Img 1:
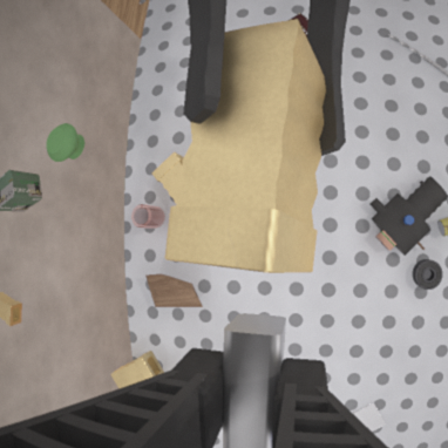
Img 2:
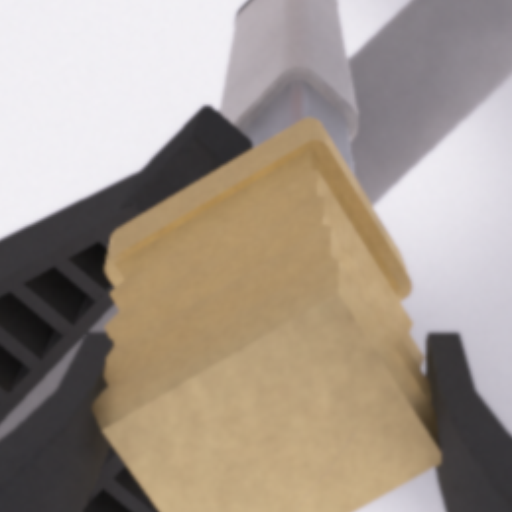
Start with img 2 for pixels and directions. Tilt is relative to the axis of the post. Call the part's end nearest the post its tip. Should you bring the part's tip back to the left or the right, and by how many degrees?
The right, 3°
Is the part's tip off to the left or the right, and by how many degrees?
The left, 3°
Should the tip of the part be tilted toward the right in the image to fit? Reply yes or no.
yes
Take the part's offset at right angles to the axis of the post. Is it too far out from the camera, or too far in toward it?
Too far in toward the camera, 1 mm.
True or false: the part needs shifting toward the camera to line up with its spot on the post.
False
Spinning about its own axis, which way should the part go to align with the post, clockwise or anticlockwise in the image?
It should go anticlockwise.
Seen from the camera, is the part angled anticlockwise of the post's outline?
No
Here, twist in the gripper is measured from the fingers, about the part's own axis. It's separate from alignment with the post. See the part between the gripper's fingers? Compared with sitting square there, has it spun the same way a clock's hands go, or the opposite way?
It has spun the opposite way to a clock's hands, by 31°.
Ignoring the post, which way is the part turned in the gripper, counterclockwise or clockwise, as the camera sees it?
It's turned counterclockwise in the gripper.
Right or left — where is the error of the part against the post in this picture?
Left
